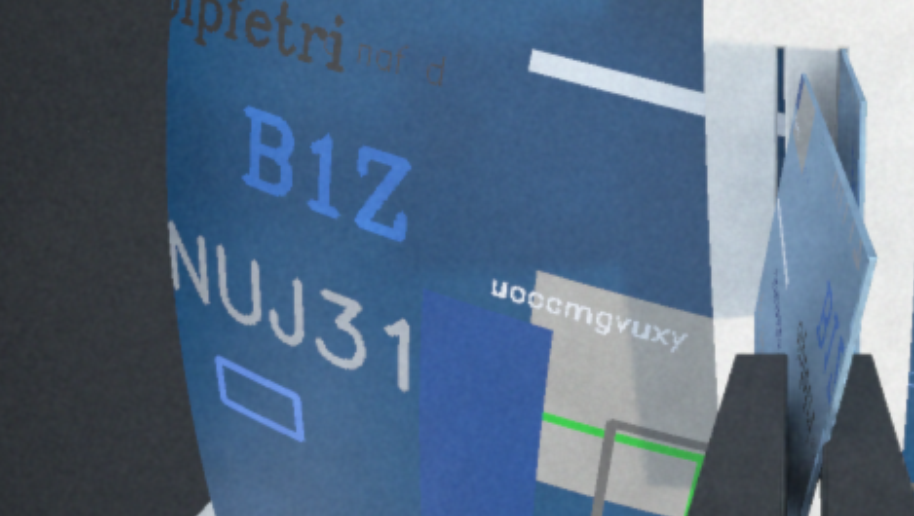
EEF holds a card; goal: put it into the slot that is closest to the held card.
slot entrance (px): (781, 182)
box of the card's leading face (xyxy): [754, 79, 804, 310]
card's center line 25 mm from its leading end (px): (783, 251)
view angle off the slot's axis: 17°
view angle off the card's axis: 20°
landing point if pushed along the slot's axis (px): (778, 200)
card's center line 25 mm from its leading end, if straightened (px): (773, 248)
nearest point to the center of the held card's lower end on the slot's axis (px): (781, 183)

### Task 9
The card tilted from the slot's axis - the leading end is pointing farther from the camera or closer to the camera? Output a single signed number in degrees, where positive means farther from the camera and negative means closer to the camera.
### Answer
-1

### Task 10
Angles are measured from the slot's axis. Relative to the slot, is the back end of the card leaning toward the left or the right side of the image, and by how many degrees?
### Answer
Toward the right side, 4 degrees

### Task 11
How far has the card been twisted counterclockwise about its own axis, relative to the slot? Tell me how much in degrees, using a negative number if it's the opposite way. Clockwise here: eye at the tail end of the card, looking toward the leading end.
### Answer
-11

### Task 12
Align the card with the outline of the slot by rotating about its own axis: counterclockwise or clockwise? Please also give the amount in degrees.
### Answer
11° counterclockwise

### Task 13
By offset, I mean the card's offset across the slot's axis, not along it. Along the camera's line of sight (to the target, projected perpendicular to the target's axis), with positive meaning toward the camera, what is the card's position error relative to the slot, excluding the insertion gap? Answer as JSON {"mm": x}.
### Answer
{"mm": -3.9}

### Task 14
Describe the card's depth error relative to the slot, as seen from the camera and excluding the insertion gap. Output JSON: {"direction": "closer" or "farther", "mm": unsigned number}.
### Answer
{"direction": "farther", "mm": 3.9}

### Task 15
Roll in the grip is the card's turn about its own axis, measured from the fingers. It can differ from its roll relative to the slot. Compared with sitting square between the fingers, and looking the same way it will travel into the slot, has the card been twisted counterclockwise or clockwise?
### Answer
clockwise

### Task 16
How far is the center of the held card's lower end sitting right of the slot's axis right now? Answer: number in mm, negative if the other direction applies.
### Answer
-0.2
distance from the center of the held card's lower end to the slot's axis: 3.9 mm
